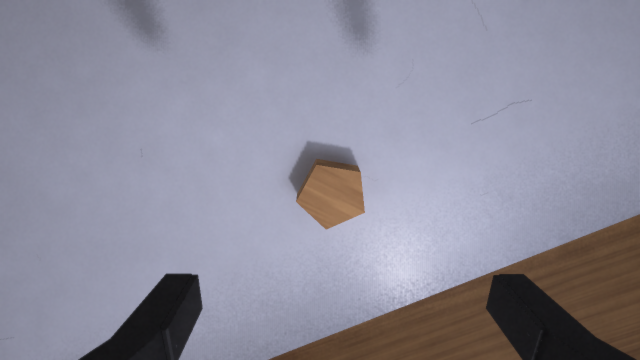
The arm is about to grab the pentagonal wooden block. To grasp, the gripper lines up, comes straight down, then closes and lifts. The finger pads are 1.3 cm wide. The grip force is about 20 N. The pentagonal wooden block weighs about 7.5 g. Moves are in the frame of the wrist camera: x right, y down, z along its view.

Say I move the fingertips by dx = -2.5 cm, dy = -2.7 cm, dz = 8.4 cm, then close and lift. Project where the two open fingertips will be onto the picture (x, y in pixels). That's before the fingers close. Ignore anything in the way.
(212, 192) and (366, 193)

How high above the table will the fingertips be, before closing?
0.5 cm

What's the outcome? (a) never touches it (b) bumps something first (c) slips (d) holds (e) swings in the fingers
d

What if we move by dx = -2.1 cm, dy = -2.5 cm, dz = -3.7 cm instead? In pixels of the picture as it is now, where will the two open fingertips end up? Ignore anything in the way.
(16, 226) and (486, 228)

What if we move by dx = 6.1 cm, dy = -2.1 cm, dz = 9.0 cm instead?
(361, 202) and (509, 203)

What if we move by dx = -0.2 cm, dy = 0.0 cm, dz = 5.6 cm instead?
(240, 250) and (423, 250)

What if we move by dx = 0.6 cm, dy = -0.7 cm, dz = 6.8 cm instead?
(262, 231) and (431, 232)

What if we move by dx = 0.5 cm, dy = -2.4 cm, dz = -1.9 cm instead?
(193, 222) and (552, 224)

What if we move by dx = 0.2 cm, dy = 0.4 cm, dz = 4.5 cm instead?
(244, 264) and (441, 265)
